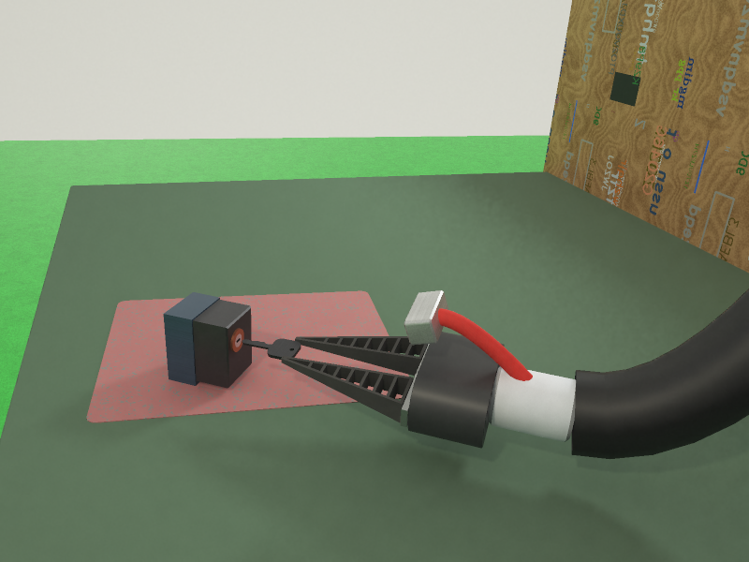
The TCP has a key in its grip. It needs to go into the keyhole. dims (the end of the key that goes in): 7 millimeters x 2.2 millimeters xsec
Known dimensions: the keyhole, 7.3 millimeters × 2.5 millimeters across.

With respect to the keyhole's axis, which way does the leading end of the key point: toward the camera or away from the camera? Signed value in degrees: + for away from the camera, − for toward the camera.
3
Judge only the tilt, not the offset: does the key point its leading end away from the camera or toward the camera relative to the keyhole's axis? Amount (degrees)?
3° away
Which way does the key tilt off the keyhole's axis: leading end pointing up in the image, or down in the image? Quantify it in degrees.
1° down
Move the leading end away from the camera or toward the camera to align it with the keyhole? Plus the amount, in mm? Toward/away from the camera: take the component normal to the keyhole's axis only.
Unclear from this view: probably between 5.0 mm away and 15.0 mm away. A closer look or another angle would help.
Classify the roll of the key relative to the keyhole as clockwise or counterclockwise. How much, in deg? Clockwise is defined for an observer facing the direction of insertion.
Unclear from this view: probably between 4° clockwise and 57° counterclockwise. A closer look or another angle would help.
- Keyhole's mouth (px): (238, 340)
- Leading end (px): (242, 341)
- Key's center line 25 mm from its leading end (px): (266, 345)
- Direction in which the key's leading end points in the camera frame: [-0.94, -0.15, 0.30]
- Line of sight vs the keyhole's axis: 65°
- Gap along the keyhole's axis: 9.9 mm
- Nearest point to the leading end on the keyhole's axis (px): (247, 342)
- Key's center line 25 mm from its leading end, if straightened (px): (267, 346)
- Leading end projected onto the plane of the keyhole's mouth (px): (233, 339)
